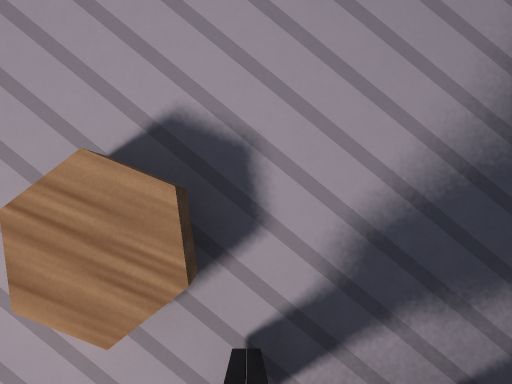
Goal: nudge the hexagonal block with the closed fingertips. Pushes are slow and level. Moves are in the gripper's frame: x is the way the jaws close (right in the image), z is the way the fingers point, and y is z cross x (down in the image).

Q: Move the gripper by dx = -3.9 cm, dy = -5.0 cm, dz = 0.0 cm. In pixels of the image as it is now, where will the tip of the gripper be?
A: [136, 234]

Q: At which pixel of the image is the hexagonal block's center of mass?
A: [107, 244]

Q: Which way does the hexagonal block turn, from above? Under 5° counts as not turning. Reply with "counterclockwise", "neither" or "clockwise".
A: counterclockwise
